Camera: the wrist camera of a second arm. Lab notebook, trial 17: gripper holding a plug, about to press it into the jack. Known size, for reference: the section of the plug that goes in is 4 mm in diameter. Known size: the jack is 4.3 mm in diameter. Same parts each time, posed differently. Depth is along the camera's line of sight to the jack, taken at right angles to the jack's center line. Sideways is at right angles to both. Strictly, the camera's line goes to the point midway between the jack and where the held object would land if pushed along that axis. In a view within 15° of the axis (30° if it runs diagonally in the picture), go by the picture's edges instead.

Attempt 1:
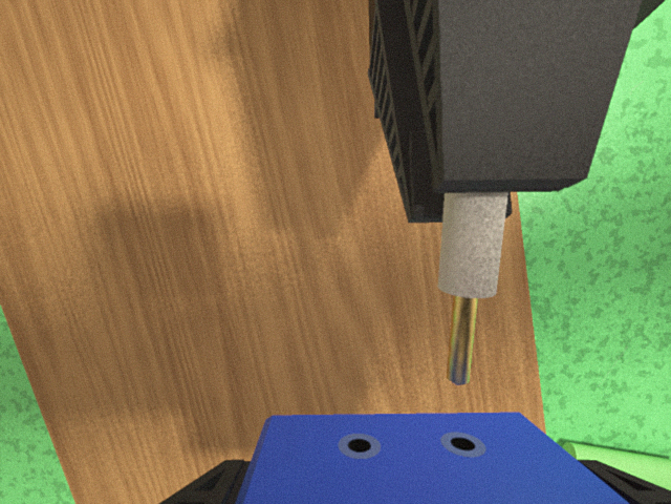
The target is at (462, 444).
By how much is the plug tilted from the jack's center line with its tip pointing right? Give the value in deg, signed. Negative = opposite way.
-5

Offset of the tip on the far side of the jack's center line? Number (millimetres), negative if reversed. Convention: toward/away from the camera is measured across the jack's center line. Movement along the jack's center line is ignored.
0.3

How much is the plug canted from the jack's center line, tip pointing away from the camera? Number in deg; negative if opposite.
11

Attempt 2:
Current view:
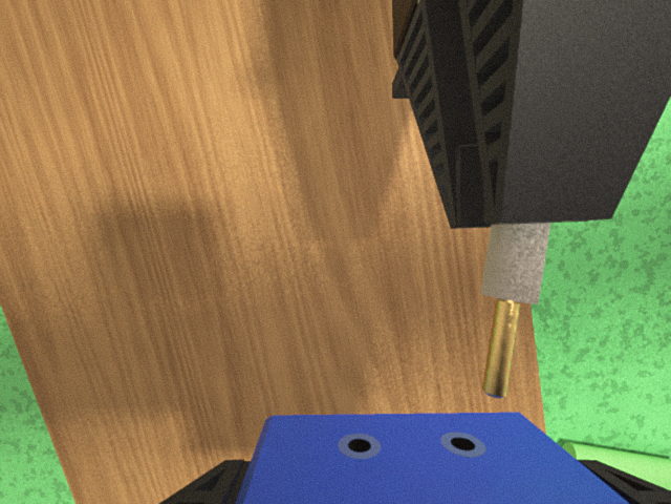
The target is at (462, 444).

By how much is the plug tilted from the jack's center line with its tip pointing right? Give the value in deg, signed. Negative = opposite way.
-8

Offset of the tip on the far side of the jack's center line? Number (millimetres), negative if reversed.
2.4

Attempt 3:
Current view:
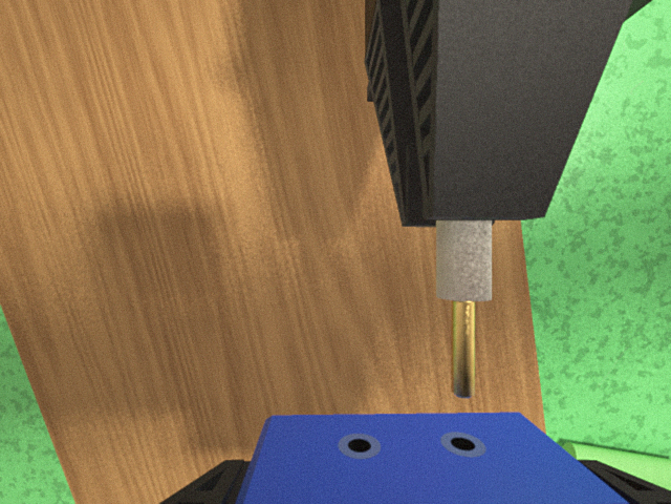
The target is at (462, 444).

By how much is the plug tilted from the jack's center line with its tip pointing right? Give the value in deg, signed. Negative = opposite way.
0

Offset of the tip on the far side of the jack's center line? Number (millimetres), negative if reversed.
0.0

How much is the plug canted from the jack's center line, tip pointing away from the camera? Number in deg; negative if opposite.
0

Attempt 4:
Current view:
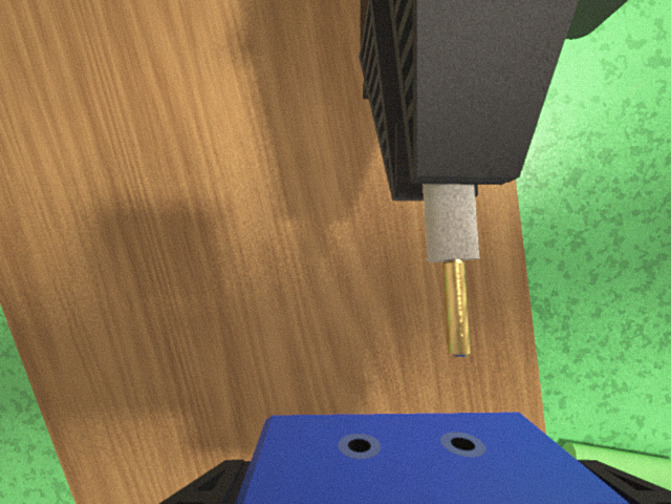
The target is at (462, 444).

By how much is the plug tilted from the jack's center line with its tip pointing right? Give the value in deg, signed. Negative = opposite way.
4

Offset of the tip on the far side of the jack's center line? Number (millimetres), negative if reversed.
1.3

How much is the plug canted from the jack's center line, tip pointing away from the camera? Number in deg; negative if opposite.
-4

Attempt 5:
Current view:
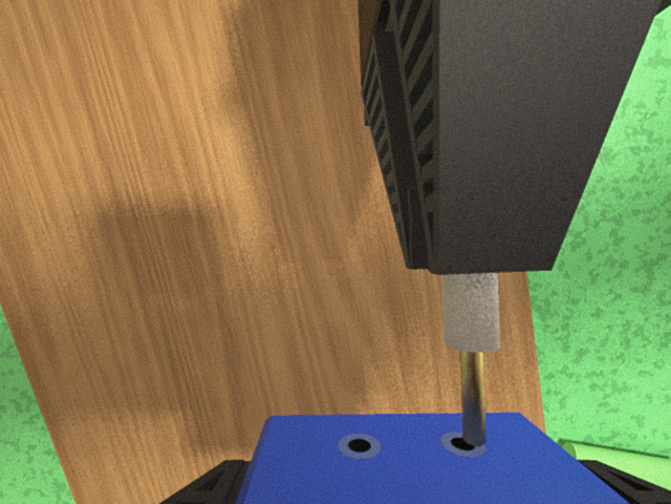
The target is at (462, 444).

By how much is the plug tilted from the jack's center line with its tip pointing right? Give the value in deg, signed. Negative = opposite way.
2

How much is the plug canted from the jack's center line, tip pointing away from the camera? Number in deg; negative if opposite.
1

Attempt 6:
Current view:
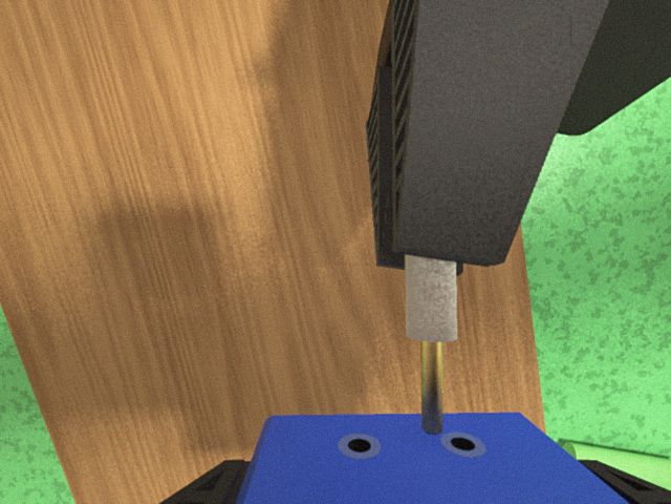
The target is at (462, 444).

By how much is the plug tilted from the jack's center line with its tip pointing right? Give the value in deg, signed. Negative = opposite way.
1

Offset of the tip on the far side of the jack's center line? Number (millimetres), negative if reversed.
0.4

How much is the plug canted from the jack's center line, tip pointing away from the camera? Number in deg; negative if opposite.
-2

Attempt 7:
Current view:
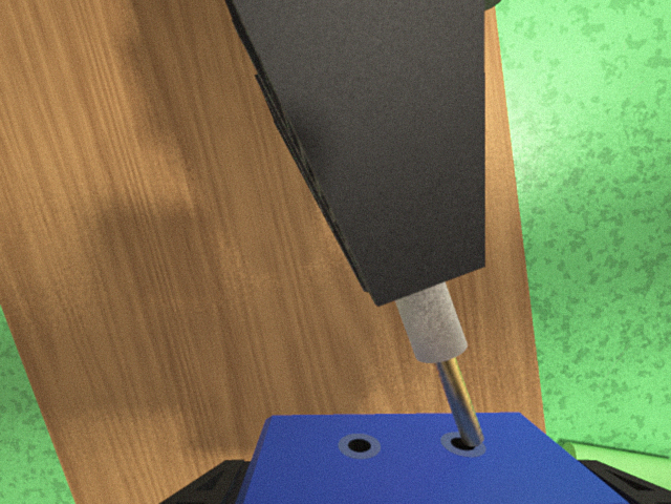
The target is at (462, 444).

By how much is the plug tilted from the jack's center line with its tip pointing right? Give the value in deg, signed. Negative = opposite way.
18

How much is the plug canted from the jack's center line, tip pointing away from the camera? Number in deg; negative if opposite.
9

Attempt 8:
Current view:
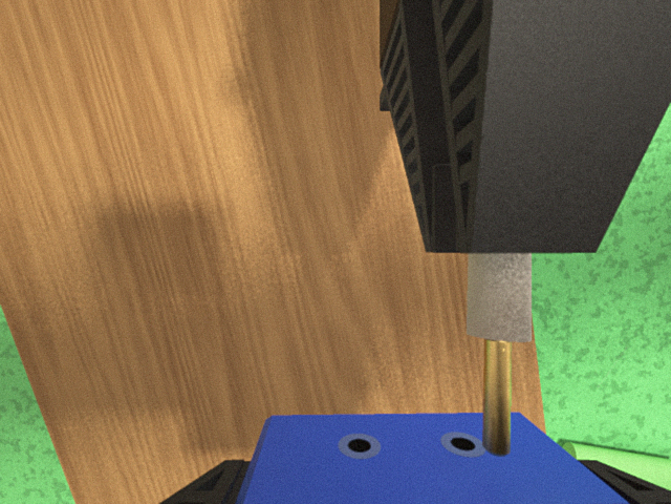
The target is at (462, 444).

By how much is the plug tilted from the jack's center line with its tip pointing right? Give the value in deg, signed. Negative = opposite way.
-1

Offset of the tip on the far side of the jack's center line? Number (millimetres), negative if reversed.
-6.8

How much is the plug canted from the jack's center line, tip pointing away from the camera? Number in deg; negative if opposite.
-6
